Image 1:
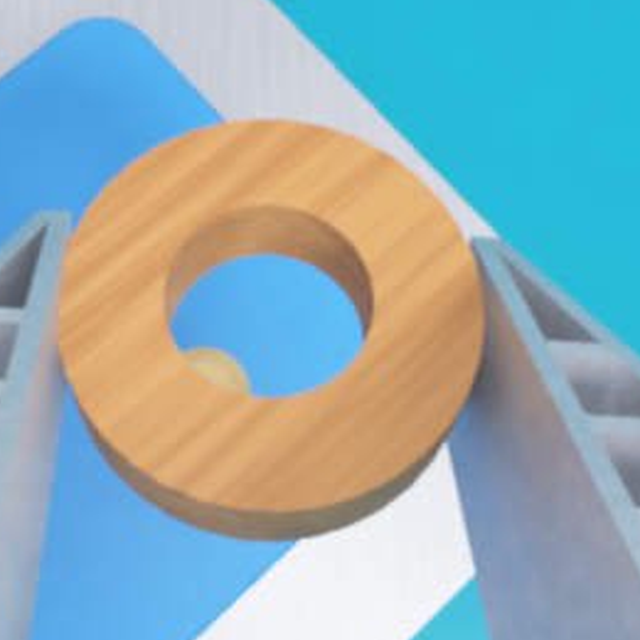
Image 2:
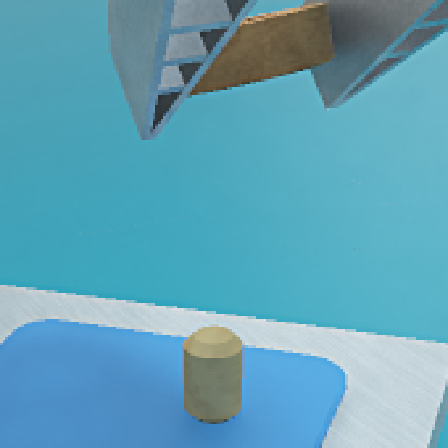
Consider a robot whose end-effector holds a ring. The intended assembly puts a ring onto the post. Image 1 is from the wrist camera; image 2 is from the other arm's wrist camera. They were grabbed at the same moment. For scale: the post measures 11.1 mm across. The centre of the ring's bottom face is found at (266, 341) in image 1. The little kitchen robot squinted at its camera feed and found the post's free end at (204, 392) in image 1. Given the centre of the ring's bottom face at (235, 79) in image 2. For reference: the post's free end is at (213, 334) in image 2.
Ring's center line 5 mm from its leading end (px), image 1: (267, 316)
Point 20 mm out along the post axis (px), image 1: (209, 373)
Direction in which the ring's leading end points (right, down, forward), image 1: [0.03, 0.53, 0.85]
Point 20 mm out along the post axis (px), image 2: (213, 233)
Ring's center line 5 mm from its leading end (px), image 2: (230, 48)
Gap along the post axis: 46 mm
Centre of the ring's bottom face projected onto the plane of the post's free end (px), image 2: (232, 330)
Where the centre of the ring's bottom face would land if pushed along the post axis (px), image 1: (236, 395)
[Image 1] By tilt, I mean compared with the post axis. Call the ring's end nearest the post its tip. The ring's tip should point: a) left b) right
a
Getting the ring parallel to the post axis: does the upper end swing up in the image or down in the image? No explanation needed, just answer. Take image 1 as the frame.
Down
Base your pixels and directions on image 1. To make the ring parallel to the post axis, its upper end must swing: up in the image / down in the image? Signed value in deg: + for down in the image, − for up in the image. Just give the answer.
15
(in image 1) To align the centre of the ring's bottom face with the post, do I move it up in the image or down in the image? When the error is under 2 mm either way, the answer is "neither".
neither
